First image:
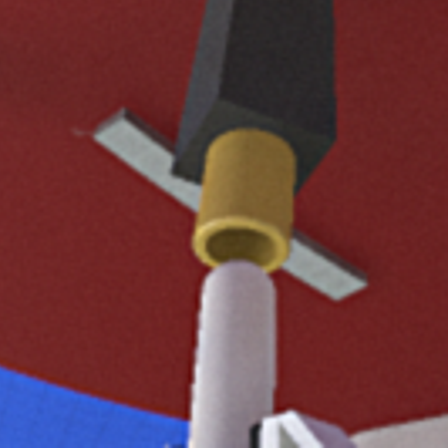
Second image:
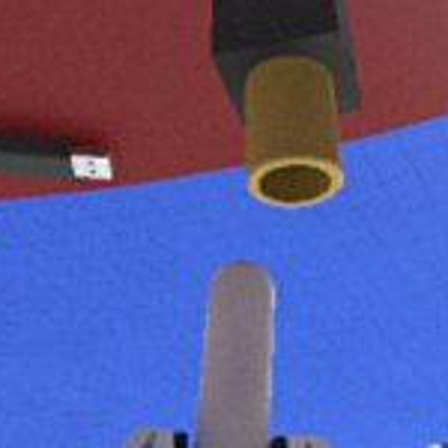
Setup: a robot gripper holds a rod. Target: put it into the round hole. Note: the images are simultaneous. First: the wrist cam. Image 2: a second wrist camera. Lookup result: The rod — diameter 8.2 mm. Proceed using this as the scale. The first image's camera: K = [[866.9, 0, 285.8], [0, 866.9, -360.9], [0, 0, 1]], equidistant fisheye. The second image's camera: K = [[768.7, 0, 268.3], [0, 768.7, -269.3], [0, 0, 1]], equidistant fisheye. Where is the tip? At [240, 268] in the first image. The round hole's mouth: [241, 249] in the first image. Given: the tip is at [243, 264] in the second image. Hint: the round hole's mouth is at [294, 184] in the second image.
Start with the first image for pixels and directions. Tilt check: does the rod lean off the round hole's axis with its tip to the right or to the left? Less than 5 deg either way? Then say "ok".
ok
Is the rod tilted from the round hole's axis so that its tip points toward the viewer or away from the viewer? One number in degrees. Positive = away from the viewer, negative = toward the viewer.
2.2
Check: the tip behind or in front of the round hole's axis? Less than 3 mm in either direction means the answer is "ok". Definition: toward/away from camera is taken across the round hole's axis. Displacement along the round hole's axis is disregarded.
In front
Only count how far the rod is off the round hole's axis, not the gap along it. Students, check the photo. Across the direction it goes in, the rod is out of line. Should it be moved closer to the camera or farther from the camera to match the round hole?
Farther
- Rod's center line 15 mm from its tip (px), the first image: [235, 365]
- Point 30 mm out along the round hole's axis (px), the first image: [221, 435]
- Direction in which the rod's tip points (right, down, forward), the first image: [0.00, -0.14, 0.99]
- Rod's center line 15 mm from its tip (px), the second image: [237, 365]
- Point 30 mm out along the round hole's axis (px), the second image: [306, 389]
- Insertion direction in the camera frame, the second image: [-0.02, -0.39, 0.92]
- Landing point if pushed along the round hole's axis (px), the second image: [243, 202]
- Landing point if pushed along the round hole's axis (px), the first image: [246, 211]
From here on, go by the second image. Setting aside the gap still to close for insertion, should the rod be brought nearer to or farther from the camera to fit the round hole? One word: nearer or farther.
nearer
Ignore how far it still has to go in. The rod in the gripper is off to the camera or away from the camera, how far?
Away from the camera, 4.6 mm.
